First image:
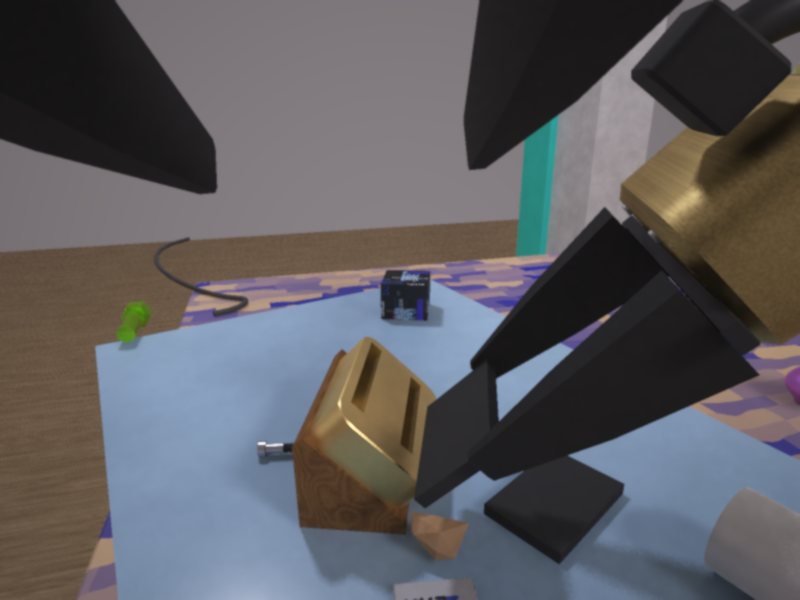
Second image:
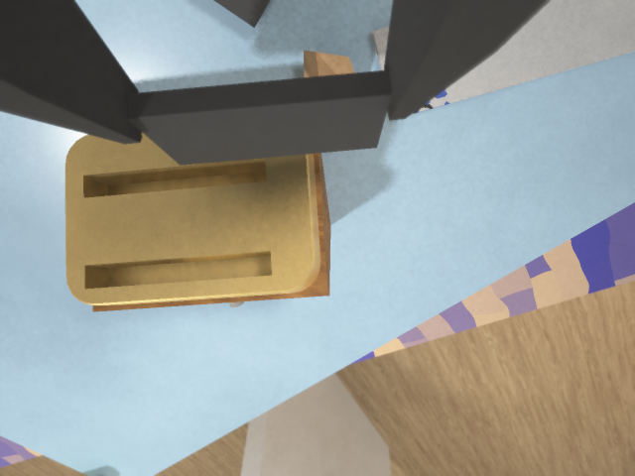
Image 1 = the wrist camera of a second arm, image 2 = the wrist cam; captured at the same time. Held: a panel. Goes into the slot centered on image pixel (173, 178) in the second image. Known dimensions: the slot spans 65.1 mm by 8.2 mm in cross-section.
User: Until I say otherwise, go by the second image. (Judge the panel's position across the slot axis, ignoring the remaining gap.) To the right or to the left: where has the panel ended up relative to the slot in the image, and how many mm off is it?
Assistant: To the right, 38.2 mm
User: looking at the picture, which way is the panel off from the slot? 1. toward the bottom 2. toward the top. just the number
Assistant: 2
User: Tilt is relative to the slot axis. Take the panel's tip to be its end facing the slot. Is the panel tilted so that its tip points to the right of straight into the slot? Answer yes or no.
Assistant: no
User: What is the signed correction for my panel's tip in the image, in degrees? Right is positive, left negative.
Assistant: 4.0°
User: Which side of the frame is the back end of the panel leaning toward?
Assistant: Right
